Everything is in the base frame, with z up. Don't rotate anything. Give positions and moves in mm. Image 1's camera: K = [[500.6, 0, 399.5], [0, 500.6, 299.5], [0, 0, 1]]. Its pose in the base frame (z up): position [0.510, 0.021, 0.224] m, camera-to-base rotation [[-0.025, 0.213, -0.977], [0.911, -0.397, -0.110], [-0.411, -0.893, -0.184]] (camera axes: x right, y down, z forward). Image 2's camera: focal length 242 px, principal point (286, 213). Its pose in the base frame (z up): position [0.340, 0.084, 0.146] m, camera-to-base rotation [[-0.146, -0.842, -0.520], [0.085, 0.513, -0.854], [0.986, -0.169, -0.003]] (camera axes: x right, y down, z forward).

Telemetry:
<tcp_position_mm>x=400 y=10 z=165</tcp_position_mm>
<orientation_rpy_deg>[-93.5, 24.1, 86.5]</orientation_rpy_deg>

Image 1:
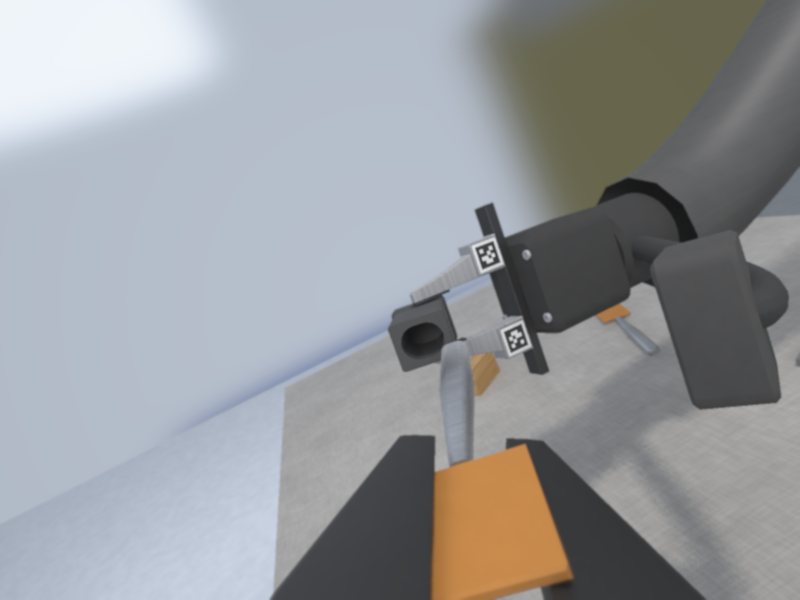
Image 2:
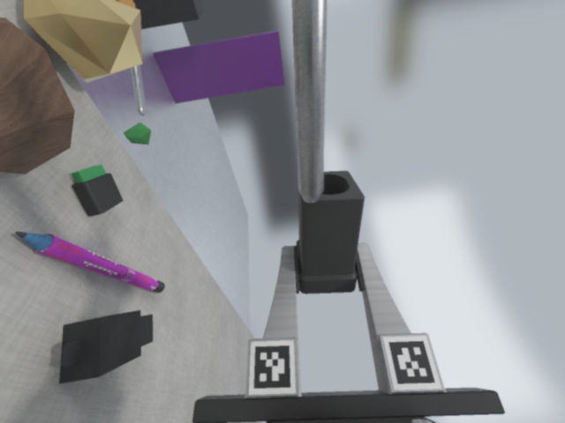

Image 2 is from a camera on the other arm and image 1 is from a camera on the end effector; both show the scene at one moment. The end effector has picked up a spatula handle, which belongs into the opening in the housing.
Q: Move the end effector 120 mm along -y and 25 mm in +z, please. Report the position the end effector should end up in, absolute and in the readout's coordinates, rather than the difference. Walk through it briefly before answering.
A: Now at x=400 y=10 z=165
Move by x=0 y=-120 z=25
x: 400 + 0 = 400
y: 10 - 120 = -110
z: 165 + 25 = 190
Answer: x=400 y=-110 z=190
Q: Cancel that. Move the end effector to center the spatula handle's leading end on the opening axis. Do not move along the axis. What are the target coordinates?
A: x=399 y=-1 z=174
